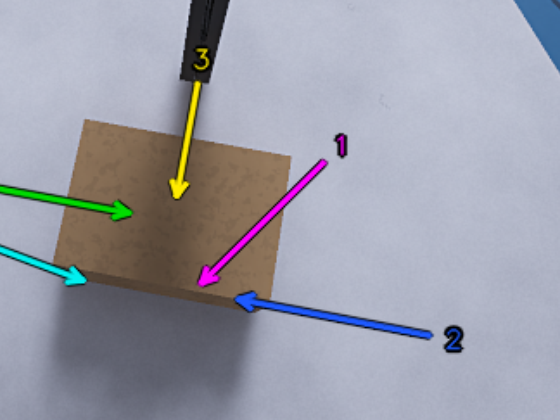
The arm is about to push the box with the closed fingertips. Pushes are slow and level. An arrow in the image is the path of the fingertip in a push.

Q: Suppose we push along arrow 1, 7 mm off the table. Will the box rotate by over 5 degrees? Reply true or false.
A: true
